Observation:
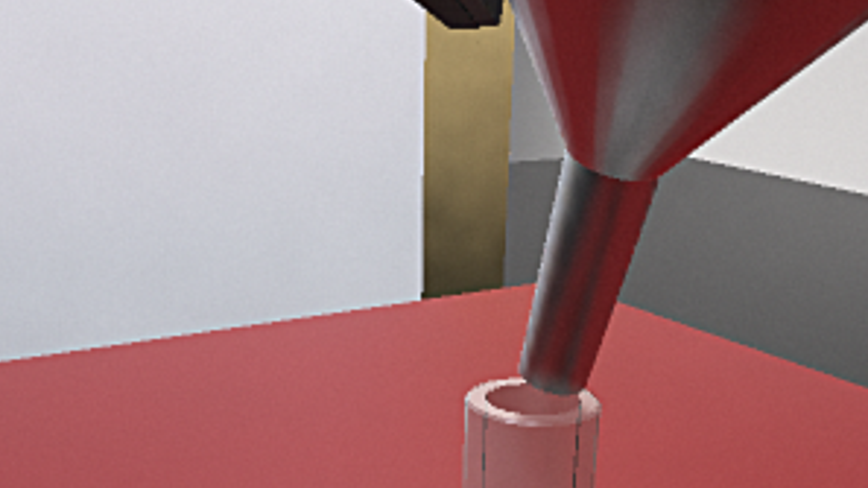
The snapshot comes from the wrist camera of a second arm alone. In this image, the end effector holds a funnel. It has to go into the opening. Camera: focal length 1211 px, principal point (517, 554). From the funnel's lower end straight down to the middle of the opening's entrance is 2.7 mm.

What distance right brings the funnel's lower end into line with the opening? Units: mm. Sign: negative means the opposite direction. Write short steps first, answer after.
Bottom at (552, 376), opening at (533, 398)
Gap along the axis ≈ 2.7 mm
Pushed straight in, it lands at (551, 398)
Its miss has a component of 18.0 px right
Scale that way ≈ 8.9 px/mm
Offset = 18.0 / 8.9 = 2.0 mm
=> -2.0

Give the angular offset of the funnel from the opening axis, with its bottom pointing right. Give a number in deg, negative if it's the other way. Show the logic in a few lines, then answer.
Bottom at (552, 376)
30 mm back along its center line: (628, 111)
If it were straight, that would be at (570, 89)
The difference has a component of 56.9 px right
At about 10.16 px/mm, that's 56.9 / 10.16 = 5.6 mm
Its top leans asin(5.6 / 30) = 11° that way, so its bottom points left
=> -11

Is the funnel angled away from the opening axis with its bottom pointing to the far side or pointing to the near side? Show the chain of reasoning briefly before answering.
If it were straight, the funnel would be seen about 72° from end-on
It's seen about 61° from end-on
Its top leans 72 - 61 = 11° to the near side, so its bottom points to the far side
=> far side
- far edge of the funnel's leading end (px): (554, 359)
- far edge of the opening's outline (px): (534, 383)
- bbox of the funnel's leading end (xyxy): [518, 357, 586, 395]
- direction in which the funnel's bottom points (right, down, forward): [-0.22, 0.76, 0.61]
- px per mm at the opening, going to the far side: 2.9
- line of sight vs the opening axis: 71 deg
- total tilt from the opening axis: 16 deg
